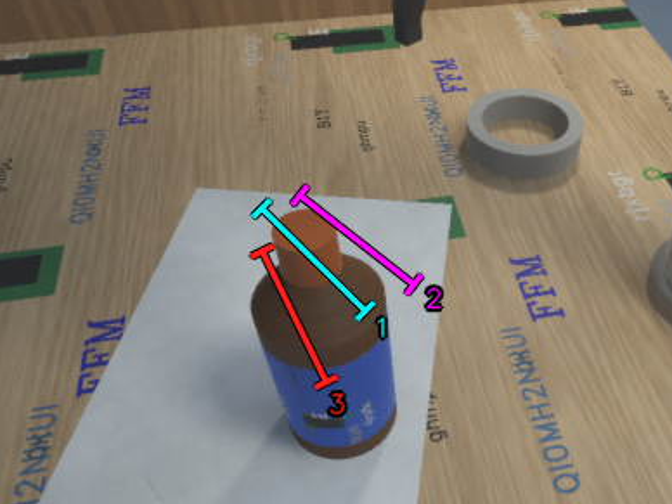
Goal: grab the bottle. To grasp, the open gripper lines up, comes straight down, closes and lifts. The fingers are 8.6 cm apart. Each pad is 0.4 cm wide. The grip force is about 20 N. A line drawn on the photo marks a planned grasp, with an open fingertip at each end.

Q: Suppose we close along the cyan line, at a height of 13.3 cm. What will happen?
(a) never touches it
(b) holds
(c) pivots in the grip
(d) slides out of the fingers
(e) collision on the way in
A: b
